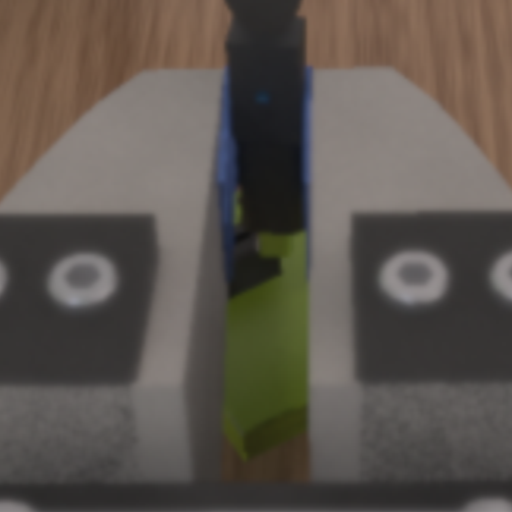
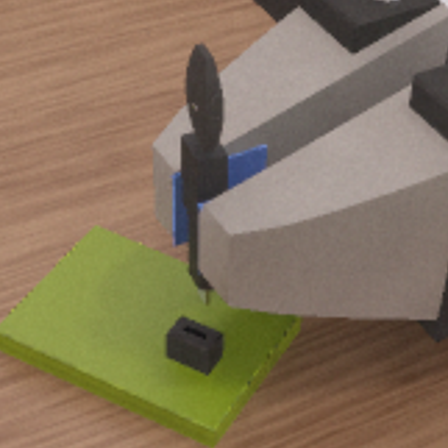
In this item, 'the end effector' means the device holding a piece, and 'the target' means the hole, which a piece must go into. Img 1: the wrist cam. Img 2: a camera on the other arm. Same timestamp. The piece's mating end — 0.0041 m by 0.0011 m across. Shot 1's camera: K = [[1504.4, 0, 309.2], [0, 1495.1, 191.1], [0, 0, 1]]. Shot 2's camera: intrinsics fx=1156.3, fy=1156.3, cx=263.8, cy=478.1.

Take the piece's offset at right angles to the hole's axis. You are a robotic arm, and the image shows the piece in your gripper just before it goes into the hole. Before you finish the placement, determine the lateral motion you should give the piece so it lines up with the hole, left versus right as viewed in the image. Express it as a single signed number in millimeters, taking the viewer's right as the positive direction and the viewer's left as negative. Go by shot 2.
-1.3 mm
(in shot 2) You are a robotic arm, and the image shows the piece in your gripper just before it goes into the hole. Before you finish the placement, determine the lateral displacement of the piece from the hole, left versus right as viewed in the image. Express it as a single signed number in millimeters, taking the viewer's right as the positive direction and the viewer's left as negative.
+1.3 mm
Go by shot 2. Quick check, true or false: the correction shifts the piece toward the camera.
True
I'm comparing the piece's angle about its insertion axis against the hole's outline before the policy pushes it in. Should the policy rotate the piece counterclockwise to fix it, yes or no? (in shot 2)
Yes.
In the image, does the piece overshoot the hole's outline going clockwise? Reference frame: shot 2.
Yes.
